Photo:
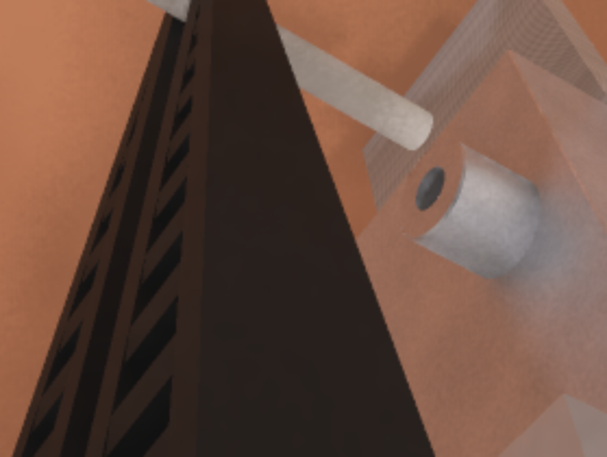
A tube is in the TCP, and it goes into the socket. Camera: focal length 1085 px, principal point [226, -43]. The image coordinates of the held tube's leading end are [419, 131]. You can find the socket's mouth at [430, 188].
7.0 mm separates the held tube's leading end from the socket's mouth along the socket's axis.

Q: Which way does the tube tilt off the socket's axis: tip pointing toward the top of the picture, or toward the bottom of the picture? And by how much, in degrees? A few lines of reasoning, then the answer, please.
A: Tip at [419, 131]
20 mm back along its center line: [307, 66]
If it were straight, that would be at [305, 69]
The difference has a component of 3.2 px toward the top of the picture
At about 7.01 px/mm, that's 3.2 / 7.01 = 0.5 mm
Its back end leans asin(0.5 / 20) = 1° that way, so its tip points toward the bottom of the picture
=> 1° down
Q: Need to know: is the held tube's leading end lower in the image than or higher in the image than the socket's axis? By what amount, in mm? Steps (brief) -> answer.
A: Tip at [419, 131], socket at [430, 188]
Gap along the axis ≈ 7.0 mm
Pushed straight in, it lands at [457, 151]
Its miss has a component of 45.0 px toward the top of the picture
Scale that way ≈ 6.73 px/mm
Offset = 45.0 / 6.73 = 6.7 mm
=> 6.7 mm higher
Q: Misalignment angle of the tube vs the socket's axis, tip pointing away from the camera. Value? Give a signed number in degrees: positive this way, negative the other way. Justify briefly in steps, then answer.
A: If it were straight, the tube would be seen about 64° from end-on
It's seen about 64° from end-on
Its back end leans 64 - 64 = 0°
=> 0
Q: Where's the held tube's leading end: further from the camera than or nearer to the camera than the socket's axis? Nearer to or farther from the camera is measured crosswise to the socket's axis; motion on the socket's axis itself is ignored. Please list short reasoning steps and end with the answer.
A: Tip at [419, 131], socket at [430, 188]
Gap along the axis ≈ 7.0 mm
Pushed straight in, it lands at [457, 151]
Its miss has a component of 8.0 px nearer to the camera
Scale that way ≈ 3.21 px/mm
Offset = 8.0 / 3.21 = 2.5 mm
=> nearer
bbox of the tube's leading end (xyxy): [406, 112, 432, 150]
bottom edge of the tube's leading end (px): [409, 150]
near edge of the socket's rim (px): [440, 194]
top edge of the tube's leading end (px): [429, 112]
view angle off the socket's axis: 63°
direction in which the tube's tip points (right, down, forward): [0.84, 0.50, 0.23]
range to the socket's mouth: 16.9 cm
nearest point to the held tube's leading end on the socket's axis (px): [392, 168]
